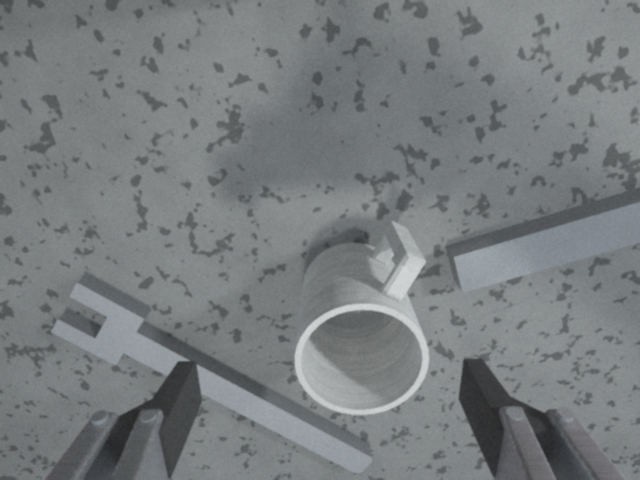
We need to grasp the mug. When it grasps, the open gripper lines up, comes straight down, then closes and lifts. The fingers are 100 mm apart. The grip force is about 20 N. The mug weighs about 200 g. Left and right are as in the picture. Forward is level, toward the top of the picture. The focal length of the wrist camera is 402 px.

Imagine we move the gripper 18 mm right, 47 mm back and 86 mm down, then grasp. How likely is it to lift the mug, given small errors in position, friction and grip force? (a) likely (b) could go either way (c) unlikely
a
